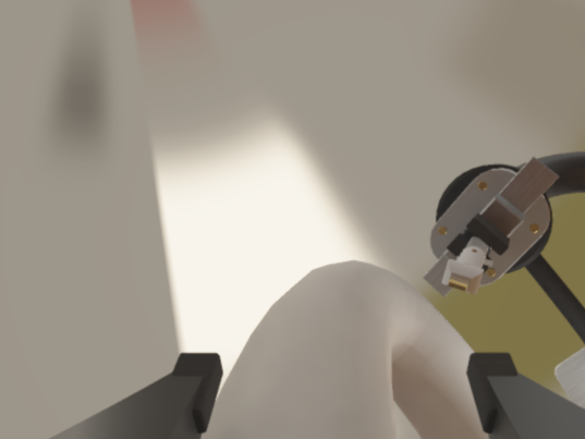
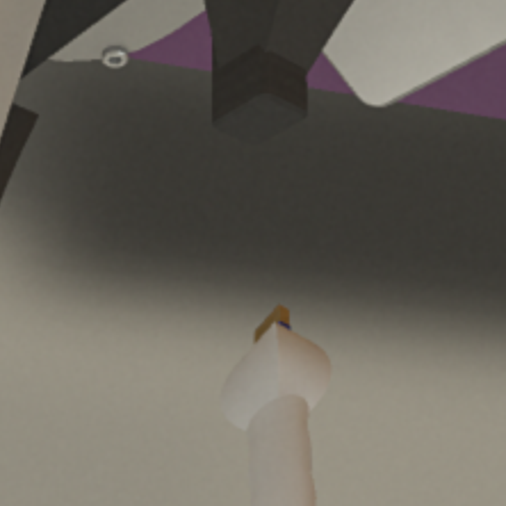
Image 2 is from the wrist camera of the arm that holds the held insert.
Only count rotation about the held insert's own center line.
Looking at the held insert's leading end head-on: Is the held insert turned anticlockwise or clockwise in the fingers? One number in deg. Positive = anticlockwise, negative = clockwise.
25
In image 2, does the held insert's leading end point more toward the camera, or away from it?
away
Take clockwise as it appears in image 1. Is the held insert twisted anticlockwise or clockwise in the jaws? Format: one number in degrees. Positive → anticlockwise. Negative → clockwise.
25
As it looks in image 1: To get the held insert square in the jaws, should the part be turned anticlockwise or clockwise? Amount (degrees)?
25° clockwise
